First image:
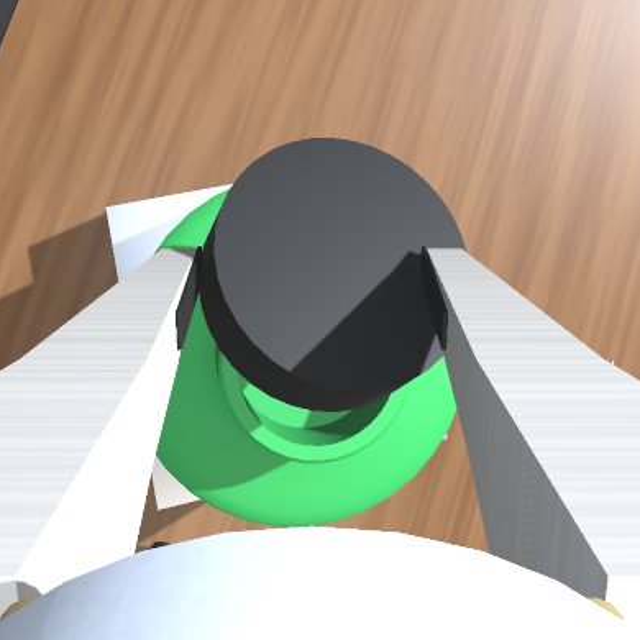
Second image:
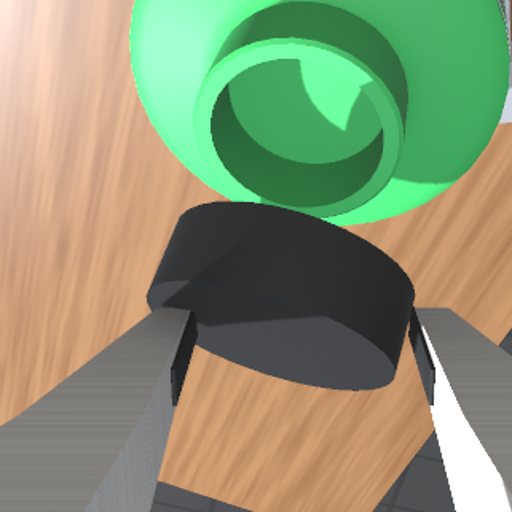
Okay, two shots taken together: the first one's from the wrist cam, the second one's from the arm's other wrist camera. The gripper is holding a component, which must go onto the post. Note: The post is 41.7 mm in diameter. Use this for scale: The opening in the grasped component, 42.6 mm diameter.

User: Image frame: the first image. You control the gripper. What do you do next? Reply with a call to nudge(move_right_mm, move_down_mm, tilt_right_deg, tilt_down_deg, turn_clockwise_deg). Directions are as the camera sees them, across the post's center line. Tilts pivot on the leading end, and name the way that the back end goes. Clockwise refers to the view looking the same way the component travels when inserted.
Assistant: nudge(2.4, 17.1, -9, 23, 0)

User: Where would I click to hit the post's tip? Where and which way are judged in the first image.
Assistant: x=318, y=362

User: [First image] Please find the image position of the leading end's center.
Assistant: x=320, y=285

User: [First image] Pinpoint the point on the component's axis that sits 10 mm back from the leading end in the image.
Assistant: x=337, y=266

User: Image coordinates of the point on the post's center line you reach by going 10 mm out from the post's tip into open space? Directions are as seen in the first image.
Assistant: x=326, y=370

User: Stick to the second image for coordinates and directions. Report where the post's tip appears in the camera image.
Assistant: x=296, y=137

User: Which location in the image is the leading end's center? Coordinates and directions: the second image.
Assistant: x=293, y=266

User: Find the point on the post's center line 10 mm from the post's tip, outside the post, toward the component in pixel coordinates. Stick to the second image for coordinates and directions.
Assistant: x=287, y=166

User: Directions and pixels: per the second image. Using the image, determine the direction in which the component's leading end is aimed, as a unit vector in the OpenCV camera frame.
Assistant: [0.29, -0.85, 0.44]

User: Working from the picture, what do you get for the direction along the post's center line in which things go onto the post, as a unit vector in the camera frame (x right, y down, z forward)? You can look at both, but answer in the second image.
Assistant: [0.15, -0.61, 0.78]

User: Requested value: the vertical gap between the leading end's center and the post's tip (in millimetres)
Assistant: 18.1 mm

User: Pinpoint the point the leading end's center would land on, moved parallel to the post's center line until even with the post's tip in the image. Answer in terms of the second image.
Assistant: x=308, y=208

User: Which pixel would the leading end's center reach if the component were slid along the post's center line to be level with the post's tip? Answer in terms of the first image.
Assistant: x=306, y=279
